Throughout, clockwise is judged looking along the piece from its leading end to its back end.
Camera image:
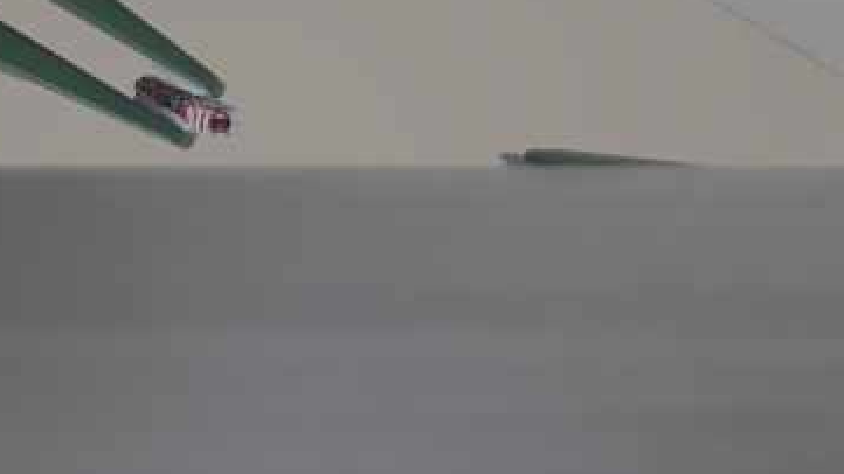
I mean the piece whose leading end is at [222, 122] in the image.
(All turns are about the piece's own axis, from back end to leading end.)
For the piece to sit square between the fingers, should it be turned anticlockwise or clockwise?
clockwise
